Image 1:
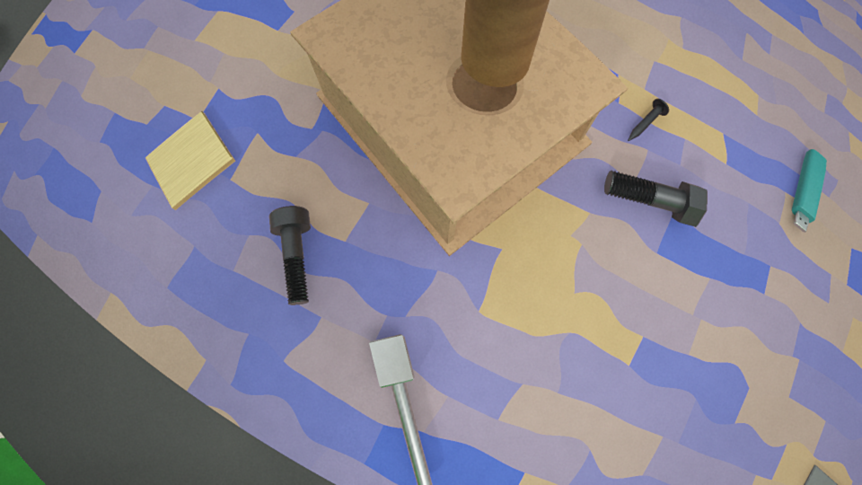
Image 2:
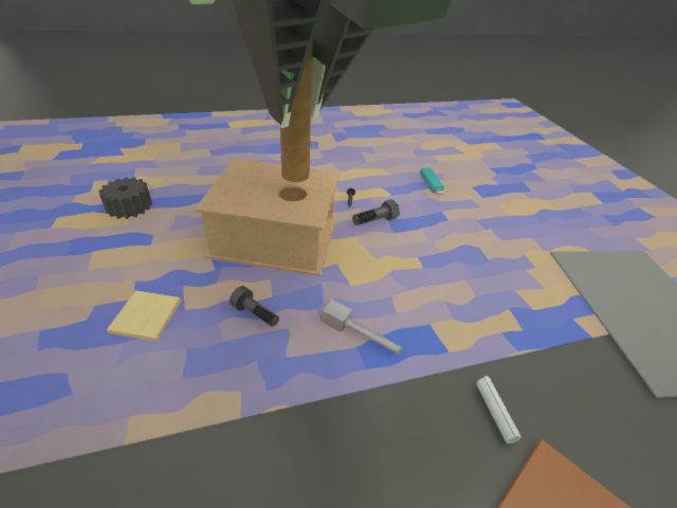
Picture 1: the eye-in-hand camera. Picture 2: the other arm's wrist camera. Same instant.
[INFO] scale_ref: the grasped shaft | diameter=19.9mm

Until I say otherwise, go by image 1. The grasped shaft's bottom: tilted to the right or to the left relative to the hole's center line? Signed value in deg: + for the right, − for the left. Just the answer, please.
0
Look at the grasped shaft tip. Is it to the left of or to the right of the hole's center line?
Right
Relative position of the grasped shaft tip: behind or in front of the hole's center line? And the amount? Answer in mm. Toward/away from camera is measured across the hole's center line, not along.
In front, 0.7 mm
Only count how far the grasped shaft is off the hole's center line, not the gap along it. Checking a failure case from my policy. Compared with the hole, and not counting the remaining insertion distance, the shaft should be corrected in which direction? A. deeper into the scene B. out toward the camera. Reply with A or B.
A
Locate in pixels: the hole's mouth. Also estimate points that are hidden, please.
(485, 81)
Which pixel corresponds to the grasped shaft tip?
(495, 58)
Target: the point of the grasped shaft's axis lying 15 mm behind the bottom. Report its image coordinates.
(501, 25)
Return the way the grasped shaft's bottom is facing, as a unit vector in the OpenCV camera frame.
[0.01, 0.24, 0.97]
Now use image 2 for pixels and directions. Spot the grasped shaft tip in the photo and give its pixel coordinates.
(295, 174)
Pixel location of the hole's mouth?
(292, 192)
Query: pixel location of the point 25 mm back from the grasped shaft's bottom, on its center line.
(295, 142)
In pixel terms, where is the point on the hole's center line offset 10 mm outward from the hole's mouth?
(292, 180)
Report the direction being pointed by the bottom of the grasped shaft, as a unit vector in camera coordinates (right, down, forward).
[-0.07, 0.76, 0.65]
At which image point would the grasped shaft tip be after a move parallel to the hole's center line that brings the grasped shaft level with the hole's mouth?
(295, 192)
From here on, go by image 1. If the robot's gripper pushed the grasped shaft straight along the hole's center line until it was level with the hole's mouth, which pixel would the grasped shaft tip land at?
(490, 84)
